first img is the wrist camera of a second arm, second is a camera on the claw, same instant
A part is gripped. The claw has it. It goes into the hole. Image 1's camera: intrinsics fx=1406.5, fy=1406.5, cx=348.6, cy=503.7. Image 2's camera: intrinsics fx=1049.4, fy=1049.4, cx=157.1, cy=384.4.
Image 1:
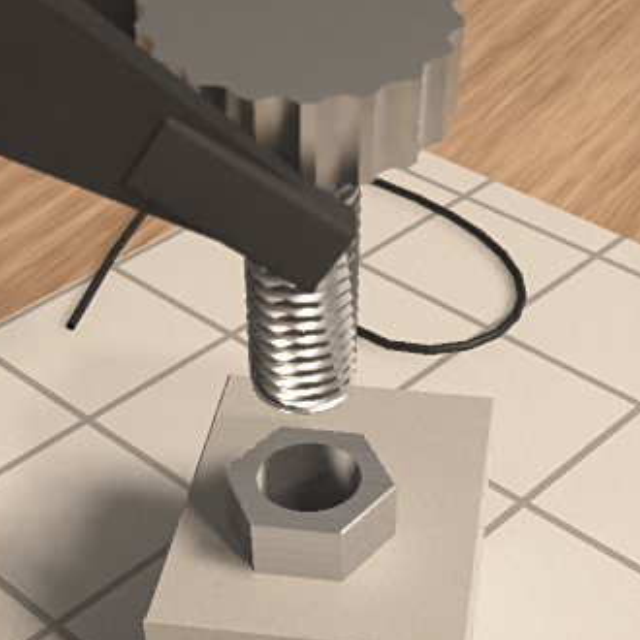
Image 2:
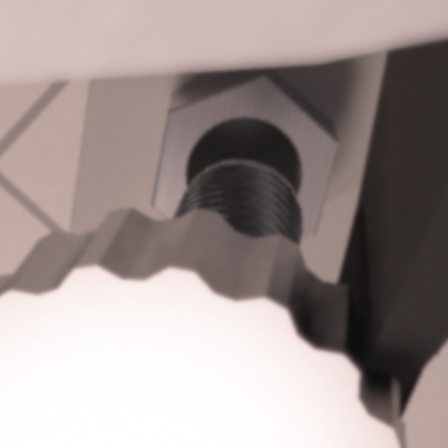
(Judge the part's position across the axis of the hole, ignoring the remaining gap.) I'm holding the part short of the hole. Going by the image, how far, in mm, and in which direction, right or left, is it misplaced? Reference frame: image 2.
0.8 mm, left

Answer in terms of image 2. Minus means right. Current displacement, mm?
0.8 mm

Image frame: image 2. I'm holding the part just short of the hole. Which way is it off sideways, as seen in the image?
Left.

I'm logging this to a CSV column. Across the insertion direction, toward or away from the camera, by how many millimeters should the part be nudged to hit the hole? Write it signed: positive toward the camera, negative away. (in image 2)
-0.8

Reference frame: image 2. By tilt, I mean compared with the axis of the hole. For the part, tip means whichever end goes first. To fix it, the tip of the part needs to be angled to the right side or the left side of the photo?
It needs to be angled to the left side.
